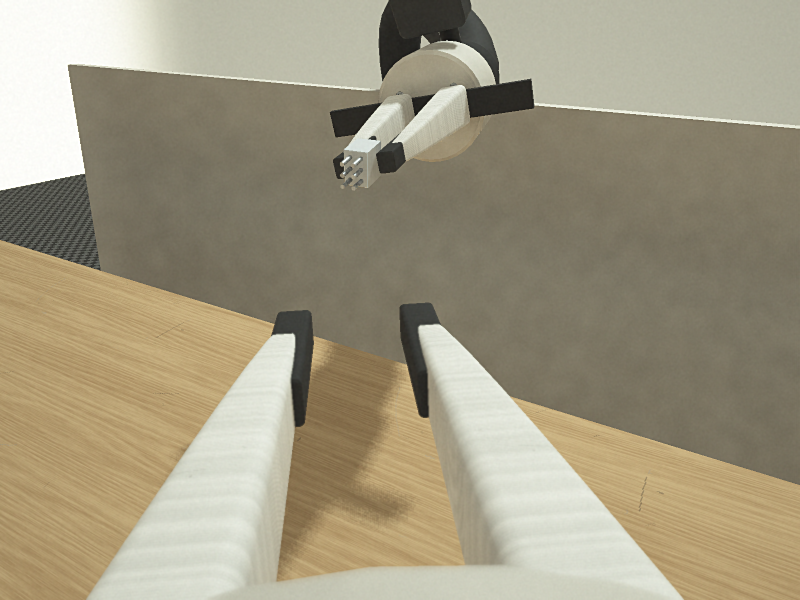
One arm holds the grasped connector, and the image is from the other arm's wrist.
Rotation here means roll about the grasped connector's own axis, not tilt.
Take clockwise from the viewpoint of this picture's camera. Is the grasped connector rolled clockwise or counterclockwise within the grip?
Clockwise

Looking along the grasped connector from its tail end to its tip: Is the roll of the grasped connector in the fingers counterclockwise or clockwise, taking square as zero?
Counterclockwise

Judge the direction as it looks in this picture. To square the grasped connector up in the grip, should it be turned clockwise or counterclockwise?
Counterclockwise
